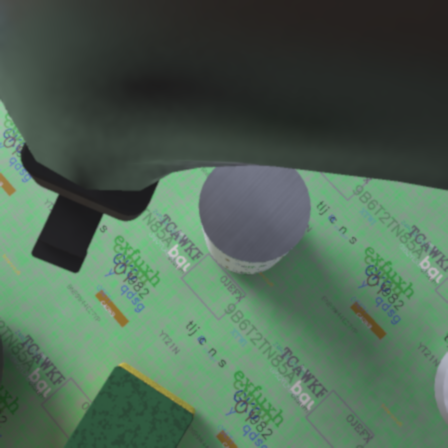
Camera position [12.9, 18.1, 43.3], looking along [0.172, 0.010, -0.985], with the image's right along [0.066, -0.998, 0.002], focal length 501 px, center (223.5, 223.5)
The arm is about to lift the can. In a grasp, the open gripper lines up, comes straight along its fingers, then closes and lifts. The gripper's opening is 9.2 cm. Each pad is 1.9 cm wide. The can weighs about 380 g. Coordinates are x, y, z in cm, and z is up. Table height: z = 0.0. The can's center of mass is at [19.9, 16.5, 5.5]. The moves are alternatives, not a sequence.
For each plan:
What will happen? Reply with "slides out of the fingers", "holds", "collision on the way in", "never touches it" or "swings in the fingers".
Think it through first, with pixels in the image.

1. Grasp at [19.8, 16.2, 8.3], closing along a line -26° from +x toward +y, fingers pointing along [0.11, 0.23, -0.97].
Open fingertips: [224, 271] and [288, 161]
Their height above the table: 8.3 cm
Way in: clear.
The fingers overlap it by 3.1 cm from their tips.
Width at the pads: 7.3 cm
Once gripped, the pads press on it head-on.
Weight: about 380 g
Center of mass: [250, 220]
The pads can hold that.
Answer: holds

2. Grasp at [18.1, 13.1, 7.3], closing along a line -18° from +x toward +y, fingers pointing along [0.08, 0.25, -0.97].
Open fingertips: [274, 303] and [319, 186]
Their height above the table: 7.3 cm
Way in: clear.
The fingers overlap it by 3.1 cm from their tips.
They meet a corner or a slope.
That's too steep for friction to hold.
Answer: slides out of the fingers

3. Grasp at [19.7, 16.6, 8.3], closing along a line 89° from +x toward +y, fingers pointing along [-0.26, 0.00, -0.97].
Open fingertips: [187, 210] and [316, 221]
Their height above the table: 8.3 cm
Way in: clear.
The fingers overlap it by 3.1 cm from their tips.
Width at the pads: 7.3 cm
Once gripped, the pads press on it head-on.
Weight: about 380 g
Center of mass: [250, 220]
The pads can hold that.
Answer: holds
